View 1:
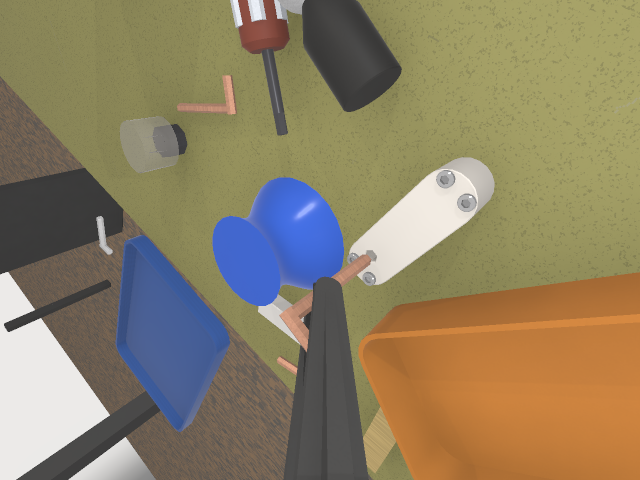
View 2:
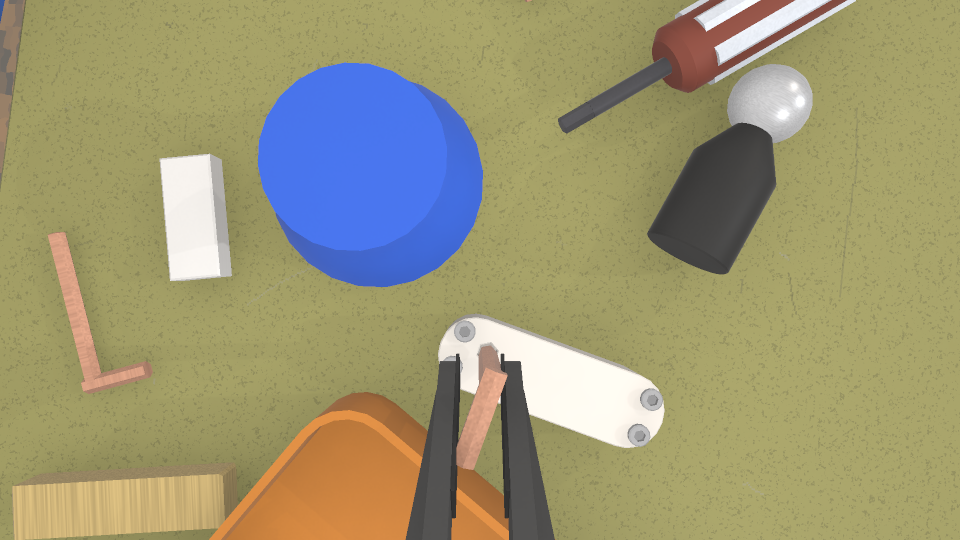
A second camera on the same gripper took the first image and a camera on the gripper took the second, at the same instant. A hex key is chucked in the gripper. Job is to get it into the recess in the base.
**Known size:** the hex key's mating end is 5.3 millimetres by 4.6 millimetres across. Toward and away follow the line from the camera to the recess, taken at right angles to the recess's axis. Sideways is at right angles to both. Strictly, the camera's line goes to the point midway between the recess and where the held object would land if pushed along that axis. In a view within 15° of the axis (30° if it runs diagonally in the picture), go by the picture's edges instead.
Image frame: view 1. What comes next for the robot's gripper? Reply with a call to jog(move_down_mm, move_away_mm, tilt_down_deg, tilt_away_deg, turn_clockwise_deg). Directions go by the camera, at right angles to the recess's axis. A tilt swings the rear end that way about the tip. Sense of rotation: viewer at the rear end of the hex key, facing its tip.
jog(0.1, 0.0, 0, 0, 0)
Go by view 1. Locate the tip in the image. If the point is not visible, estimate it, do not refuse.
(366, 259)
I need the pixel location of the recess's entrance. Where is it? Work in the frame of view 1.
(370, 256)
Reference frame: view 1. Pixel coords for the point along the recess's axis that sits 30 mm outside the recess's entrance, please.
(329, 287)
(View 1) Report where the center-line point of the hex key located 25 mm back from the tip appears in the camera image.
(332, 285)
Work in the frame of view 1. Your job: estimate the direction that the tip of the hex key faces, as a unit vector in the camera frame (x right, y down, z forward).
[0.60, -0.34, 0.72]
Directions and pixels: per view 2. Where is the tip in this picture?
(487, 354)
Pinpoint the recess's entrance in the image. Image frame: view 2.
(487, 353)
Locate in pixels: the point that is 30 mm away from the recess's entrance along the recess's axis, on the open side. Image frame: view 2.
(489, 367)
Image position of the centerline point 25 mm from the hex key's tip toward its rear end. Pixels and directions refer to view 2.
(489, 366)
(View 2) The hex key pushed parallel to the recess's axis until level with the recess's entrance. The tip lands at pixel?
(487, 352)
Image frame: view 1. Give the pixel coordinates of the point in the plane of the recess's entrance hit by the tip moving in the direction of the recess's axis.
(370, 256)
